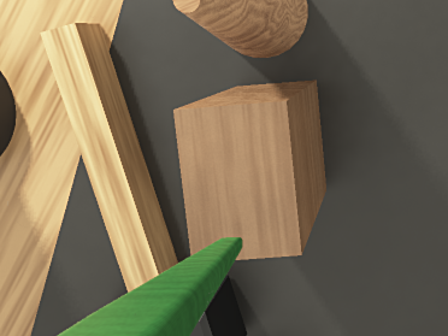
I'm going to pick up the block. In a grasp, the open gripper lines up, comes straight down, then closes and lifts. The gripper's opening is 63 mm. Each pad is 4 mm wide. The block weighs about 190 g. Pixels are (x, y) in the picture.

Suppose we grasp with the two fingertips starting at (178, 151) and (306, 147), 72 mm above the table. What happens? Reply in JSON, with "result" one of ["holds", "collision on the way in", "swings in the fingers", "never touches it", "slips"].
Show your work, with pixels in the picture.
Way in: clear.
The fingers overlap it by 10 mm from their tips.
Width at the pads: 52 mm
Once gripped, the pads press on it head-on.
Weight: about 190 g
Center of mass: (263, 157), 14 mm horizontally from the middle of where it's gripped
The pads can hold that.
Answer: {"result": "holds"}
